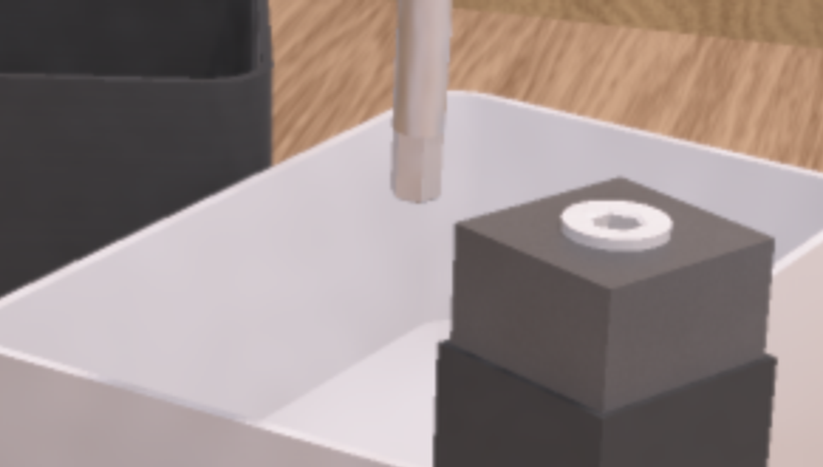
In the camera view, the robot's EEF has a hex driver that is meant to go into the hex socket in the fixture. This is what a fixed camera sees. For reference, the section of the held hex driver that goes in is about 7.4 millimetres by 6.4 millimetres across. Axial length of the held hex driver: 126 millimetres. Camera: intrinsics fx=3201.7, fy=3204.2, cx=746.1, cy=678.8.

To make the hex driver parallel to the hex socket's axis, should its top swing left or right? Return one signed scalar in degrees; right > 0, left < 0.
-1.1
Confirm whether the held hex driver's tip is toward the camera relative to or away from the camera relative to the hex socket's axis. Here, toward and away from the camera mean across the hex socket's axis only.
toward
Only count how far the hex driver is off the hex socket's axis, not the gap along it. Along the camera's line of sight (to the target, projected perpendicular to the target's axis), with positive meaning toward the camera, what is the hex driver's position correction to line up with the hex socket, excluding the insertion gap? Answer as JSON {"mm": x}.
{"mm": -24.5}
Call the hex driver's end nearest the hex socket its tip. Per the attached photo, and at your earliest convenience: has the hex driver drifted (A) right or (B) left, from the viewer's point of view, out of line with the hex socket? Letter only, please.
B
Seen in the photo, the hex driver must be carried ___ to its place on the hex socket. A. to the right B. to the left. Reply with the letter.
A
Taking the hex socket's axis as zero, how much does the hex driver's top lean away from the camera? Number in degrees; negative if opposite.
-1.8
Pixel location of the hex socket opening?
(616, 219)
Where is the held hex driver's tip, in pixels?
(415, 195)
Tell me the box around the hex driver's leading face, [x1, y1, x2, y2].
[394, 187, 436, 203]
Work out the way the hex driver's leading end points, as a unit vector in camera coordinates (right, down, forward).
[-0.10, 0.86, 0.50]
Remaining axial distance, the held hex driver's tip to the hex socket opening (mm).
10.9 mm
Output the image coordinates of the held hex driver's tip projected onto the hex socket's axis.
(621, 150)
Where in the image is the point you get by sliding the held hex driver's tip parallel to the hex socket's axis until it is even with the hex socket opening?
(412, 267)
